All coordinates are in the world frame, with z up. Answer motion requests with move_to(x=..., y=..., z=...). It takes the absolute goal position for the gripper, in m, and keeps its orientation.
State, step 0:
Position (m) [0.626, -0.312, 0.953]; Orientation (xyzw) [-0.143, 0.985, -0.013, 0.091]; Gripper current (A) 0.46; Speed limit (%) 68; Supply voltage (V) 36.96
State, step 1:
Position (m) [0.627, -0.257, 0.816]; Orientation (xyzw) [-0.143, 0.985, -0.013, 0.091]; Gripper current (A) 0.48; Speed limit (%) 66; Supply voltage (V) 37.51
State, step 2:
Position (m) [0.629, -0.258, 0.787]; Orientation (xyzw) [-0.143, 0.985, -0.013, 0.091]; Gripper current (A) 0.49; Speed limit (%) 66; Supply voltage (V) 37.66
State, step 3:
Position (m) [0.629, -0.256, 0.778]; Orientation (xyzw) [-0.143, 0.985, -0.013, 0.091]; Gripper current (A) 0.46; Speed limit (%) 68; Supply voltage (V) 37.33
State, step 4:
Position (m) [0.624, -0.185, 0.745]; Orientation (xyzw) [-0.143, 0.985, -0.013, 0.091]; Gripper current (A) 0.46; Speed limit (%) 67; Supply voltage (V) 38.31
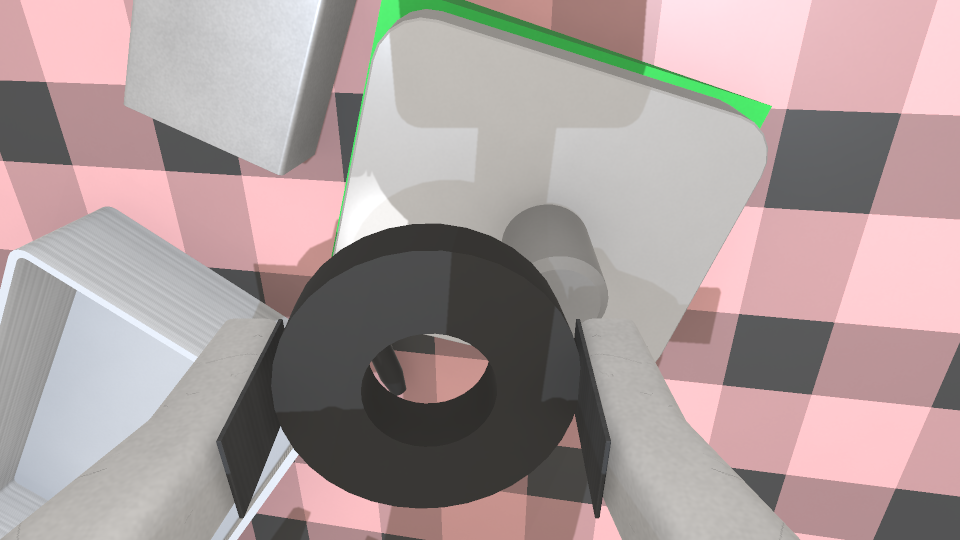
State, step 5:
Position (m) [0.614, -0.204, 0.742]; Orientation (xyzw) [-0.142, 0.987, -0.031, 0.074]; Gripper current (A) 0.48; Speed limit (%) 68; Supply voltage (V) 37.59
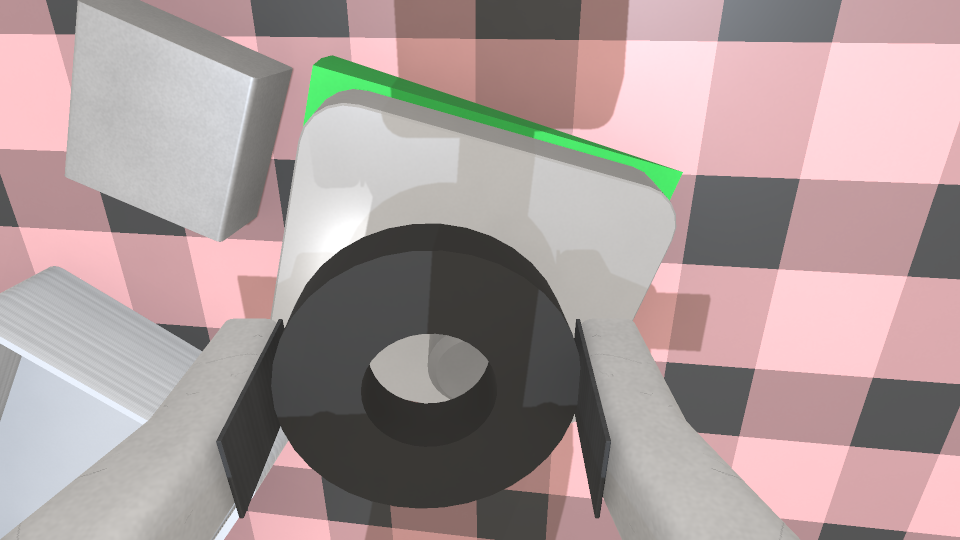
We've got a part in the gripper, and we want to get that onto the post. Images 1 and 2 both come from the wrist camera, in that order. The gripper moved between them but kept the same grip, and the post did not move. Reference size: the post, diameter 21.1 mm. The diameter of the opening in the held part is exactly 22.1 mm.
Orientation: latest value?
[-0.142, 0.987, -0.031, 0.074]
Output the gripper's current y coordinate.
-0.204 m
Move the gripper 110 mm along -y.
move_to(x=0.614, y=-0.314, z=0.742)
